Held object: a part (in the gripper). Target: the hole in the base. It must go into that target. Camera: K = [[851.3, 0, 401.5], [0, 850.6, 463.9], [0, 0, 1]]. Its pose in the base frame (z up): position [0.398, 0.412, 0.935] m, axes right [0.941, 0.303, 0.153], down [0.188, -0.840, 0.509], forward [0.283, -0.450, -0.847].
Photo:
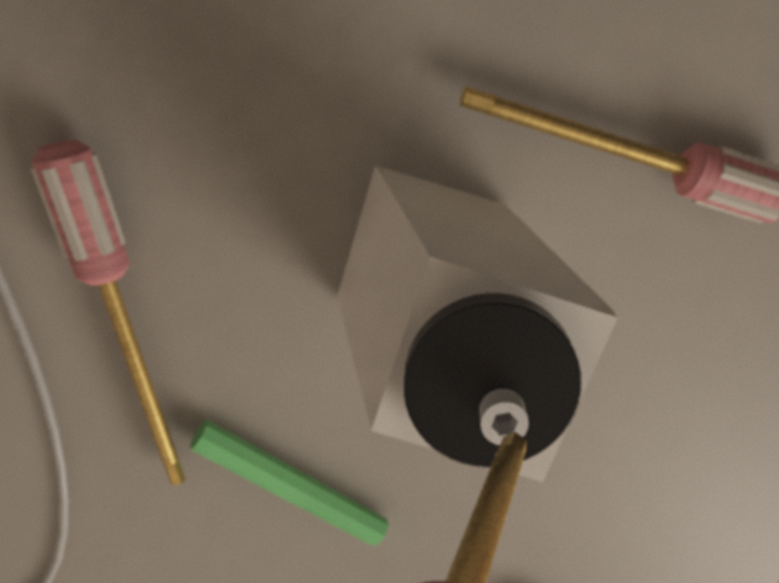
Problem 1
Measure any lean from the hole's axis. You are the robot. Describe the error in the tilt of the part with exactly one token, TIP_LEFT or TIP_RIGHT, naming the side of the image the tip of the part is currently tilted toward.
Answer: TIP_RIGHT
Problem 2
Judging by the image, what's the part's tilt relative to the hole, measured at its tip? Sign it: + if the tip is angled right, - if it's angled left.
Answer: 10°
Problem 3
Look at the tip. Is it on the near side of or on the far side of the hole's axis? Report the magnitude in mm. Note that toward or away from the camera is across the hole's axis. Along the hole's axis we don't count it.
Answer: 1.3 mm to the far side
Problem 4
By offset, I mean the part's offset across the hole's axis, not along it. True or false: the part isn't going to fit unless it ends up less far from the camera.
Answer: True
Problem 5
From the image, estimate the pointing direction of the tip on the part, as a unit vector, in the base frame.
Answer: [0.41, -0.06, -0.91]
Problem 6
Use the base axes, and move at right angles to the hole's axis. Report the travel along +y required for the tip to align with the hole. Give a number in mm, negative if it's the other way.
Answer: 0.4
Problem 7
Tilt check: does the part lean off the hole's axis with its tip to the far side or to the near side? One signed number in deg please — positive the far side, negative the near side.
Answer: 10
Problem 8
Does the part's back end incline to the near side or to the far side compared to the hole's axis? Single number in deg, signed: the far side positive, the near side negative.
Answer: -10
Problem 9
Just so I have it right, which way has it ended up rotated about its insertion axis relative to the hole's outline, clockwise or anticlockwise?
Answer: Anticlockwise
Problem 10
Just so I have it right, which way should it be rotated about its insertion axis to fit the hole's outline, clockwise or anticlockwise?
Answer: Clockwise
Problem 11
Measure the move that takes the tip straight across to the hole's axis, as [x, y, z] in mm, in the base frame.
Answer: [-1.8, 0.4, -0.4]
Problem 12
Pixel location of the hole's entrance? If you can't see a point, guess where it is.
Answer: (504, 424)
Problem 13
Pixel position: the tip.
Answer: (514, 443)
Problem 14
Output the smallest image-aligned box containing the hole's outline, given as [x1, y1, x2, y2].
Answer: [491, 412, 517, 435]
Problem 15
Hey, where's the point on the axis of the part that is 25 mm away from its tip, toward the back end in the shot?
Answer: (501, 481)
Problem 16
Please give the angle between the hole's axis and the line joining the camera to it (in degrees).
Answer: 25
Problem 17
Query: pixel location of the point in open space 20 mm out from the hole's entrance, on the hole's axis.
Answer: (511, 462)
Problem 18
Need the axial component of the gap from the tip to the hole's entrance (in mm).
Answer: 8.8
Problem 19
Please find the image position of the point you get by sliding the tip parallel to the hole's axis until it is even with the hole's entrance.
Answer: (511, 427)
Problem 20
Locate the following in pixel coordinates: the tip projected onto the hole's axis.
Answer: (507, 440)
